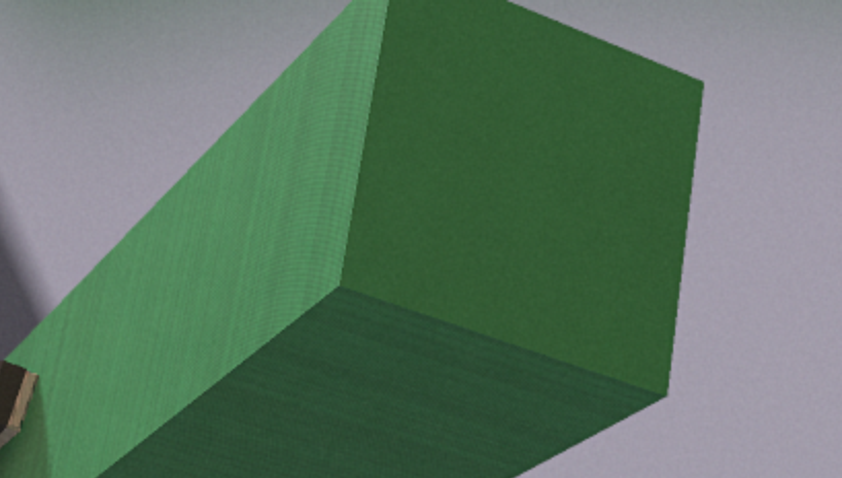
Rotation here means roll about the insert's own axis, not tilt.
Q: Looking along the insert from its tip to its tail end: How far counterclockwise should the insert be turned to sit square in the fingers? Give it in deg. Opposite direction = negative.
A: -6
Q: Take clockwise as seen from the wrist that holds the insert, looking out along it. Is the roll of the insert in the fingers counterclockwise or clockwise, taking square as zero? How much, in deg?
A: clockwise, 6°
